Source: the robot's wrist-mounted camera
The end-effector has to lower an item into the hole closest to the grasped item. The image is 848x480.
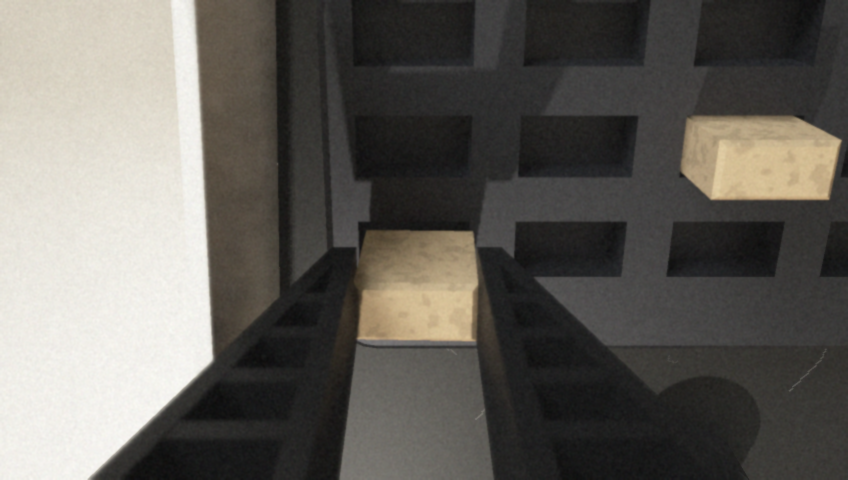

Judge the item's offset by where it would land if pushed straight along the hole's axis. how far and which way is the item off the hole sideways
1.1 mm right
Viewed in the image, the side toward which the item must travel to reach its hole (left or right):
Left
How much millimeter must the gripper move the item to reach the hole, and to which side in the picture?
1.1 mm to the left
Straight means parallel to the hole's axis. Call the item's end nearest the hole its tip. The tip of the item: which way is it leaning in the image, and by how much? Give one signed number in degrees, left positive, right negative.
-2°
